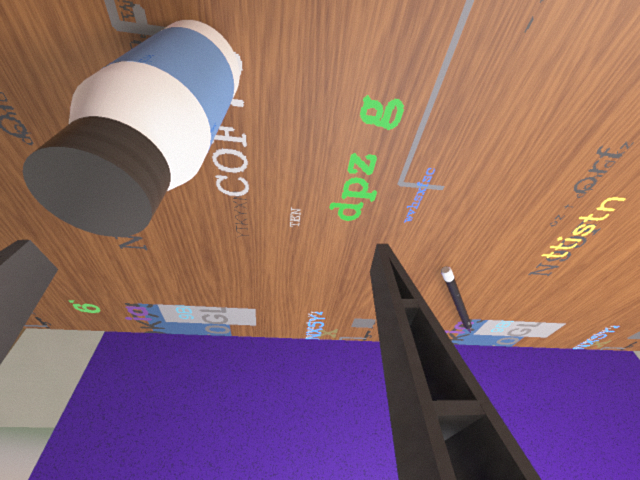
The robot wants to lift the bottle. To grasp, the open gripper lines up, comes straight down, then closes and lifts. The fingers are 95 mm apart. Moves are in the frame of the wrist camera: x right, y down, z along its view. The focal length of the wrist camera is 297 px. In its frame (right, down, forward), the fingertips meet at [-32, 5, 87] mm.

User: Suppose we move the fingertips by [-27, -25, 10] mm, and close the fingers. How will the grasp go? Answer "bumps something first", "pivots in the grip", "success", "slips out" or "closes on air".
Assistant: success
